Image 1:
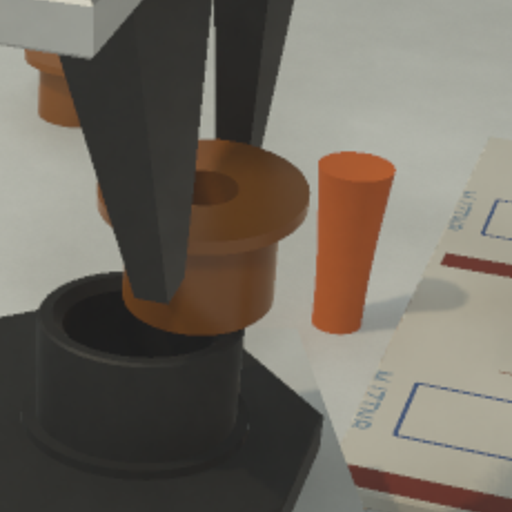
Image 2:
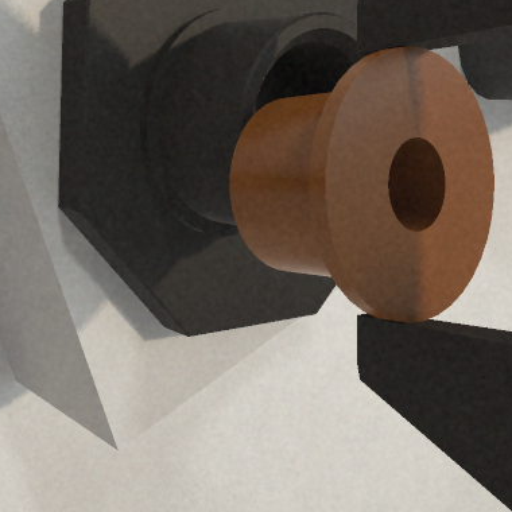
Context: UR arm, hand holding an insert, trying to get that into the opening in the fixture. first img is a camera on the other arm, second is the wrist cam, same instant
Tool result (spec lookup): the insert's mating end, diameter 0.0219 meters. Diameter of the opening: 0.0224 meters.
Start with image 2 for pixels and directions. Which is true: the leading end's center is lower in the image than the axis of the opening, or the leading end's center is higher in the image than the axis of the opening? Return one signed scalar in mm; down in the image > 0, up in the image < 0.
7.6

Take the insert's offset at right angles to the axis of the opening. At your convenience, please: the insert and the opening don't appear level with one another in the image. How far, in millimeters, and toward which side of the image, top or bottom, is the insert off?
Toward the bottom, 7.6 mm

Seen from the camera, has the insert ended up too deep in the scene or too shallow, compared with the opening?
Too shallow

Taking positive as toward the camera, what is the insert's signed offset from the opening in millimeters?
+5.8 mm
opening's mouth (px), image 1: (141, 315)
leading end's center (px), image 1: (198, 294)
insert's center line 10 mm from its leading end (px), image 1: (200, 232)
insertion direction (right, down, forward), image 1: [-0.04, 0.81, 0.58]
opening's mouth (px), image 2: (322, 127)
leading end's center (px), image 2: (293, 184)
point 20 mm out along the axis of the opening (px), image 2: (472, 134)
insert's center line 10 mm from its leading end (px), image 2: (361, 184)
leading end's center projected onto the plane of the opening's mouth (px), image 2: (285, 183)
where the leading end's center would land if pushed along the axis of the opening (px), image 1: (197, 301)
